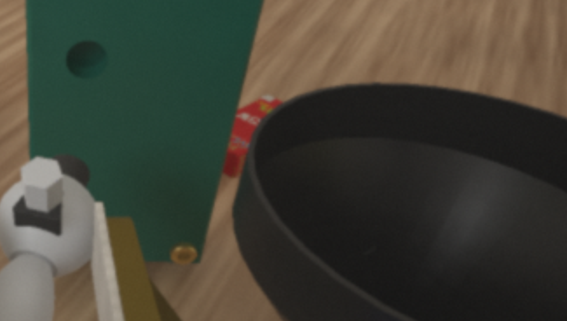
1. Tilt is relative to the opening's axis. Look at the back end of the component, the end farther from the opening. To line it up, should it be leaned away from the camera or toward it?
Toward it
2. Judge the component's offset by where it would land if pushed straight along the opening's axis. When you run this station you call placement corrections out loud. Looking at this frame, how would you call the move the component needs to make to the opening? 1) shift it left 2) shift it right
2
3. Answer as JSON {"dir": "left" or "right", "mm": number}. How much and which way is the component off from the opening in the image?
{"dir": "left", "mm": 3.2}
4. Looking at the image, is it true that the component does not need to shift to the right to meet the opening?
No
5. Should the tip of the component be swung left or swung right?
It should be swung left.
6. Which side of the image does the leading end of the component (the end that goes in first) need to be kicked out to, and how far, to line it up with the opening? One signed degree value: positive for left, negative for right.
15°
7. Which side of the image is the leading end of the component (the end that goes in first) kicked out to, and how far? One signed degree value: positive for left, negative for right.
-15°
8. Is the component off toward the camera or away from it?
away
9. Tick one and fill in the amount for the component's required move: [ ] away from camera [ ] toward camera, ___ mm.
Toward camera, 11.1 mm
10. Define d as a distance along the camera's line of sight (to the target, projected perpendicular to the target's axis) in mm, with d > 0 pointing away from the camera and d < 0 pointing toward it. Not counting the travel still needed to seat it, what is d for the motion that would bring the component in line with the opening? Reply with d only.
-11.1
